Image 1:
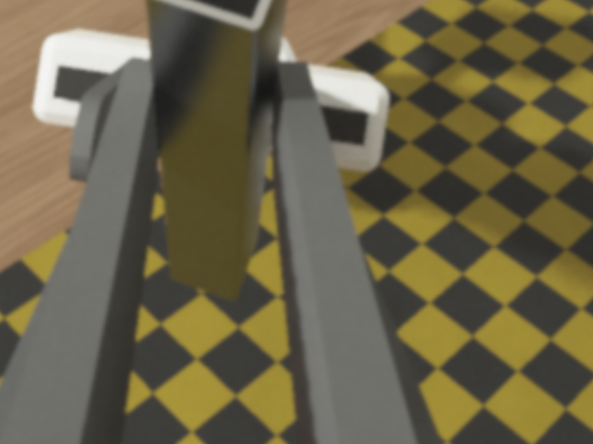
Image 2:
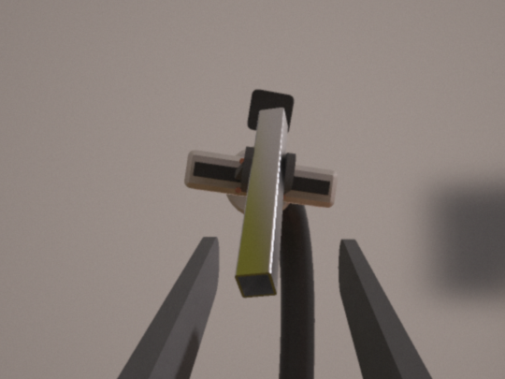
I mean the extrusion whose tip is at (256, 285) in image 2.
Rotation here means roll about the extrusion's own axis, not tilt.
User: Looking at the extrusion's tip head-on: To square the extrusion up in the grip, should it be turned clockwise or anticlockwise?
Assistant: clockwise

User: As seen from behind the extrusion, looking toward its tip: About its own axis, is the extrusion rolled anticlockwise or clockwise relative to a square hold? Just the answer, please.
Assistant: clockwise

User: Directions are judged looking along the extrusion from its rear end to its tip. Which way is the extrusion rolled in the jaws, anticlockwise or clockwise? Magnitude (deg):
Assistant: clockwise, 19 deg

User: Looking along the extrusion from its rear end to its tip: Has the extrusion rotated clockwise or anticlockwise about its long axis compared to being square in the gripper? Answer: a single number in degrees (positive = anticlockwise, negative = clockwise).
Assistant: -19

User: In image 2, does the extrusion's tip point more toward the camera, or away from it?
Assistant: toward
